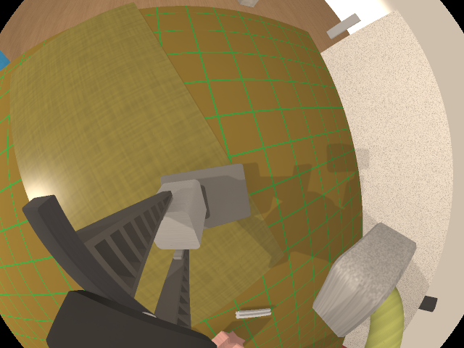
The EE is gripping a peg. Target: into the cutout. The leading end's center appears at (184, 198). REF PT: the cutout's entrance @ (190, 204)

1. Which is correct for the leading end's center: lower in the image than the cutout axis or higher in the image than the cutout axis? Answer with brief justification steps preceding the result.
Leading end at (184, 198), cutout at (190, 204)
Gap along the axis ≈ 12.9 mm
Pushed straight in, it lands at (182, 197)
Its miss has a component of 7.6 px toward the top of the picture
Scale that way ≈ 1.13 px/mm
Offset = 7.6 / 1.13 = 6.7 mm
=> Higher

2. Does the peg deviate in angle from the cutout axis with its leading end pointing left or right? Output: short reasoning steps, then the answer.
Leading end at (184, 198)
30 mm back along its center line: (174, 223)
If it were straight, that would be at (190, 203)
The difference has a component of 15.4 px left
At about 1.54 px/mm, that's 15.4 / 1.54 = 10.0 mm
Its back end leans asin(10.0 / 30) = 19° that way, so its leading end points right
=> Right

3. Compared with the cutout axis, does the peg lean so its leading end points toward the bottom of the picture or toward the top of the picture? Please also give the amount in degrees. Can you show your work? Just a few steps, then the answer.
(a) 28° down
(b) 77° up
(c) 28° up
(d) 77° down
Leading end at (184, 198)
30 mm back along its center line: (174, 223)
If it were straight, that would be at (190, 203)
The difference has a component of 21.3 px toward the bottom of the picture
At about 1.53 px/mm, that's 21.3 / 1.53 = 13.9 mm
Its back end leans asin(13.9 / 30) = 28° that way, so its leading end points toward the top of the picture
=> c

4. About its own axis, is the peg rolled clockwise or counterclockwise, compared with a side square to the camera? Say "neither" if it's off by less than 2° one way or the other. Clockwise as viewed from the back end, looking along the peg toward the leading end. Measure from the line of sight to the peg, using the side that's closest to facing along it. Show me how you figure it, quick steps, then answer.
Across its leading end, its midline runs from (166, 200) to (203, 196)
Square to the camera, that would run from (166, 190) to (202, 206)
So it's rolled about 35° counterclockwise
=> Counterclockwise

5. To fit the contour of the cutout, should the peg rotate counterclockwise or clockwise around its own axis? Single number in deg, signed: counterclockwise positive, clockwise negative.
-3

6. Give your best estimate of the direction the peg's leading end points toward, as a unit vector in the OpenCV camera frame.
[-0.01, -0.42, 0.91]

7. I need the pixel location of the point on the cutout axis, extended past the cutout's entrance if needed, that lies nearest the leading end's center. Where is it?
(193, 206)
